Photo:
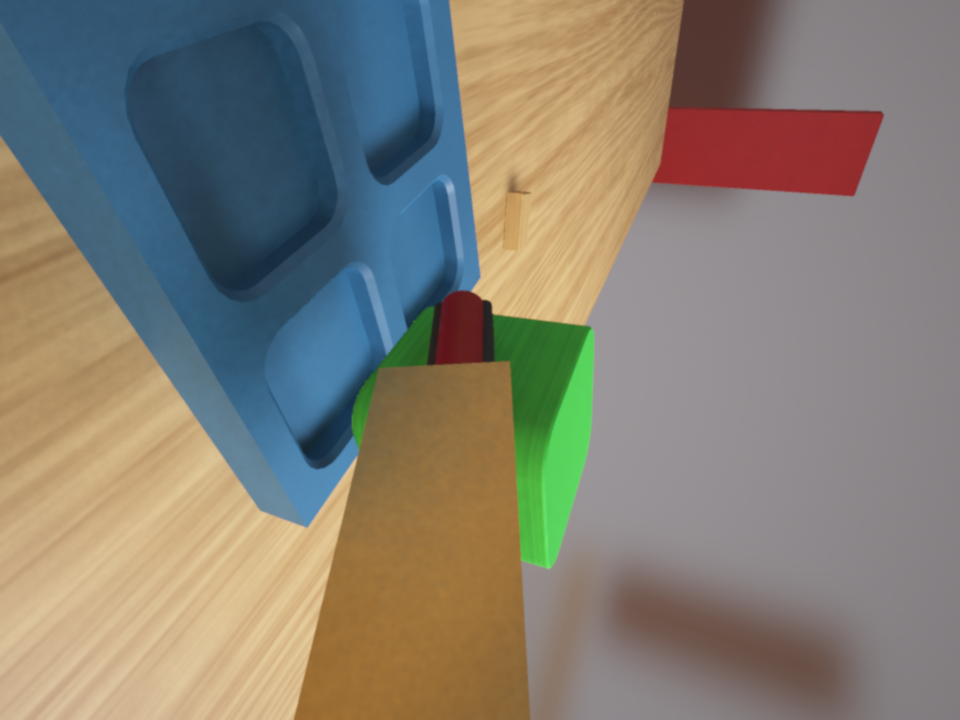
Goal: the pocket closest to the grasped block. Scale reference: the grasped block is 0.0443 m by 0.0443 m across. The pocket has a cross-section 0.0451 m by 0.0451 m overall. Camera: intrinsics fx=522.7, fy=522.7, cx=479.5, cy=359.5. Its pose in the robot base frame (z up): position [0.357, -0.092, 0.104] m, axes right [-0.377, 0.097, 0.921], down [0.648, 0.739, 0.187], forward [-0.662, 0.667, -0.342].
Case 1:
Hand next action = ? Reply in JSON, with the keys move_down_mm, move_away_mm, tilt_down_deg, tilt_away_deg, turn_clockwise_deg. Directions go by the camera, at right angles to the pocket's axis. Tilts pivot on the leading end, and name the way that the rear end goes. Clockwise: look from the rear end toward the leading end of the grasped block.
{"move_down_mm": -7.8, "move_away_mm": 5.8, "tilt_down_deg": 2, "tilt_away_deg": 1, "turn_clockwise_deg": -3}
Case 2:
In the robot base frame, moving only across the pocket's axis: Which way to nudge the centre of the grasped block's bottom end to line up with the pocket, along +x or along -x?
-x
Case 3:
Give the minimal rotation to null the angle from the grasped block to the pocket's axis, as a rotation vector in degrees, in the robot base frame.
[-2, 1, 0]
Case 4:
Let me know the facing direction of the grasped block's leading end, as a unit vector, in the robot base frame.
[0.02, 0.03, -1.00]
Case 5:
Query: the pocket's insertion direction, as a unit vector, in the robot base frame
[0.00, 0.00, -1.00]
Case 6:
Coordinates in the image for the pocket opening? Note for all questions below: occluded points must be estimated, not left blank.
[341, 365]
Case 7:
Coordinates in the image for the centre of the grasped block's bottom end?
[412, 412]
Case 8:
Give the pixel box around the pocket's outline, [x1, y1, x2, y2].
[259, 256, 396, 475]
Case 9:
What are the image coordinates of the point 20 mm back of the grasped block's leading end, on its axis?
[485, 427]
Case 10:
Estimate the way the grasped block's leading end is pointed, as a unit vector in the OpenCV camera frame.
[-0.93, -0.15, 0.35]
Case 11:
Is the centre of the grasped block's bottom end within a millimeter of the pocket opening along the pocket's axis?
No
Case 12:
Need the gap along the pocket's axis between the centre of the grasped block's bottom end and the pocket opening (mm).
28
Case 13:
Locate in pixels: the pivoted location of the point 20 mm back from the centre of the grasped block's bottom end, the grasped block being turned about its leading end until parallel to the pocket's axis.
[485, 430]
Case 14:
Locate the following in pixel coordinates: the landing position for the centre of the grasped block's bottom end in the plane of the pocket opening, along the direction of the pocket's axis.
[322, 389]
